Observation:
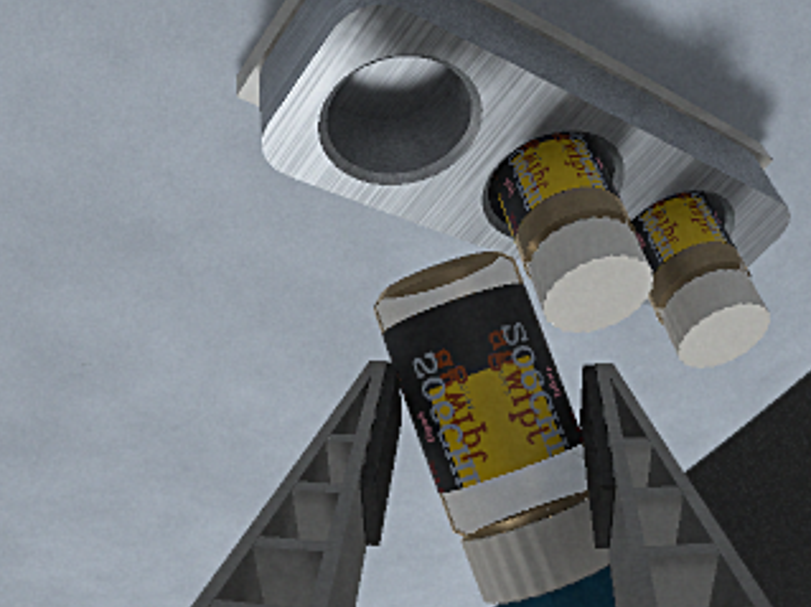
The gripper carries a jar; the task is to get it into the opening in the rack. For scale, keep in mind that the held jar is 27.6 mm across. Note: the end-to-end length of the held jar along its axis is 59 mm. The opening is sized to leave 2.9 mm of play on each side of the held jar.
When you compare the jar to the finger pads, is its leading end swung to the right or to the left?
left
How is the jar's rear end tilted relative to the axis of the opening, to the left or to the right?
right
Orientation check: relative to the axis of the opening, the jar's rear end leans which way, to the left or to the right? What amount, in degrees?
5° right
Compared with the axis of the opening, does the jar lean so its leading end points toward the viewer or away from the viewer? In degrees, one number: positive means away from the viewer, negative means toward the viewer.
-30
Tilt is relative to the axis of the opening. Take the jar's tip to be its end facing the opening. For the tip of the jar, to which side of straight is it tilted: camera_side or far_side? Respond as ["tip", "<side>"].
["tip", "camera_side"]
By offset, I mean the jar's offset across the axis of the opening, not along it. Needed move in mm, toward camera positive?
-2.0 mm
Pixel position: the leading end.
(441, 275)
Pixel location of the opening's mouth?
(401, 123)
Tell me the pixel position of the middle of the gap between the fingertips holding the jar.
(491, 393)
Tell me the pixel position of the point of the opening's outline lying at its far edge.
(414, 176)
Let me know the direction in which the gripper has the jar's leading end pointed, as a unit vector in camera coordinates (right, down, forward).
[-0.34, -0.88, 0.32]
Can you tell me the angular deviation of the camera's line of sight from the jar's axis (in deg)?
80
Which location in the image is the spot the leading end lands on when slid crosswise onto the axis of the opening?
(441, 282)
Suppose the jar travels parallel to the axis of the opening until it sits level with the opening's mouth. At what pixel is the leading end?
(400, 116)
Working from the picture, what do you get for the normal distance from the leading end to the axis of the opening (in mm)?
2.0
